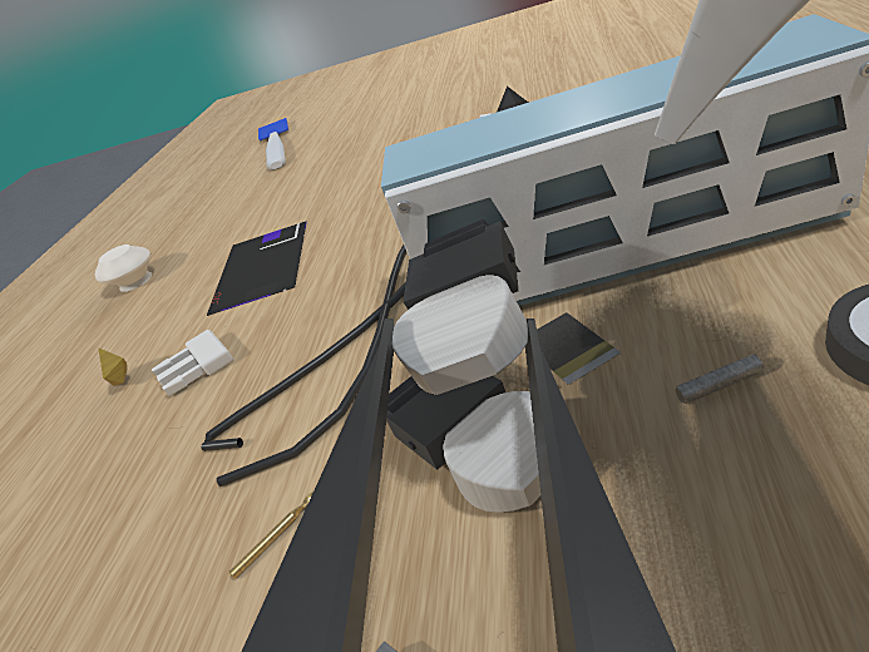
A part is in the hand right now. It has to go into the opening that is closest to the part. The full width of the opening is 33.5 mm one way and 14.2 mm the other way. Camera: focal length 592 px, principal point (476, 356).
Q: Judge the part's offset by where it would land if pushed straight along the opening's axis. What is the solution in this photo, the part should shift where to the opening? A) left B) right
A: B
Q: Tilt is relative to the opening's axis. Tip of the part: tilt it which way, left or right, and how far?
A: 4° to the left
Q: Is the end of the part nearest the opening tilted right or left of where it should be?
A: right
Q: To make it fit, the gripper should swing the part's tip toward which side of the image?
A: Left
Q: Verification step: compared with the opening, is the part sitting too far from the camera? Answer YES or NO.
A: YES
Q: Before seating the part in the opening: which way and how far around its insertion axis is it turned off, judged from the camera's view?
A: counterclockwise 10°
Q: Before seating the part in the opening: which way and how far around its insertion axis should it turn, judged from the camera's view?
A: clockwise 10°
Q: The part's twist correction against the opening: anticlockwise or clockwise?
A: The twist correction is clockwise.
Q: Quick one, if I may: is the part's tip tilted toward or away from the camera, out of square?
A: Toward
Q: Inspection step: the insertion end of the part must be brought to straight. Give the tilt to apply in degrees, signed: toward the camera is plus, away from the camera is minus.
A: -2°
